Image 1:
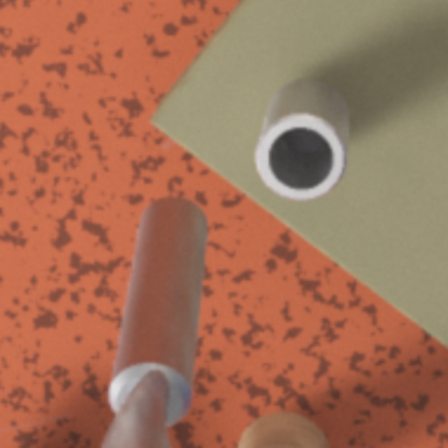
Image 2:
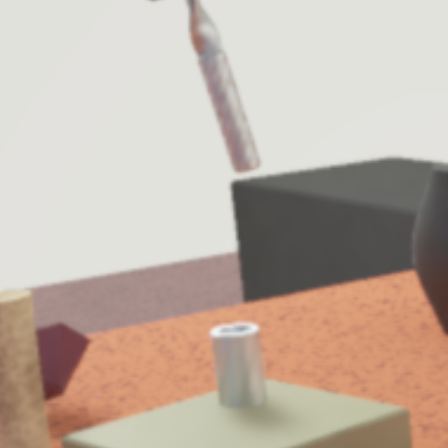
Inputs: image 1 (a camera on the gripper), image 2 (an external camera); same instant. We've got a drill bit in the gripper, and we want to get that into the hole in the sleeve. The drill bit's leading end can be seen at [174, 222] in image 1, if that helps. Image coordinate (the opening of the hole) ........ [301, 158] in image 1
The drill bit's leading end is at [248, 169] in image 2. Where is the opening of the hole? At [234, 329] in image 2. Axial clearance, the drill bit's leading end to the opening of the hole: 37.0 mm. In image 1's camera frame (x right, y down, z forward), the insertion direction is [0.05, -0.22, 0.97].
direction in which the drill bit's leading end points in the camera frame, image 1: [-0.01, -0.41, 0.91]
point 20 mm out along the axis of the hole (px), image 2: [224, 248]
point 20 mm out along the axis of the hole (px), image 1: [291, 212]
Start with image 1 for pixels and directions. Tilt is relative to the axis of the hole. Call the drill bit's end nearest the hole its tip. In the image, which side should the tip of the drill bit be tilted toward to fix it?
Right
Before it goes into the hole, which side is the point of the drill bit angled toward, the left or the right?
It's angled toward the left.
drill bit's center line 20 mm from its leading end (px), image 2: [222, 89]
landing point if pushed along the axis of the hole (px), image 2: [265, 318]
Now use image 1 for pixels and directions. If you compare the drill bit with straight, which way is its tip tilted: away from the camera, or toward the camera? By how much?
Toward the camera, 10 degrees
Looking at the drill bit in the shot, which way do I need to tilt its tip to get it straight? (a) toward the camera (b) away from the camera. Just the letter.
b
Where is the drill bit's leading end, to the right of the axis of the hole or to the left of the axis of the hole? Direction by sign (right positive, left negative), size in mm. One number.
-12
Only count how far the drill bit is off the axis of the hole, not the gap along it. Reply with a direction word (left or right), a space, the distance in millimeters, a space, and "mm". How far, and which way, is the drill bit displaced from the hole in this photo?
left 12 mm
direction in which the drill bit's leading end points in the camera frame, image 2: [0.26, 0.91, 0.33]
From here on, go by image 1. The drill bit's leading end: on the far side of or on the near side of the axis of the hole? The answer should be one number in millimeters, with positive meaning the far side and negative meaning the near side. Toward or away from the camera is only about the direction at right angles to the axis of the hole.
-2
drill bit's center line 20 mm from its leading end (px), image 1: [158, 339]
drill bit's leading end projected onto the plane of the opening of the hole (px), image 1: [215, 120]
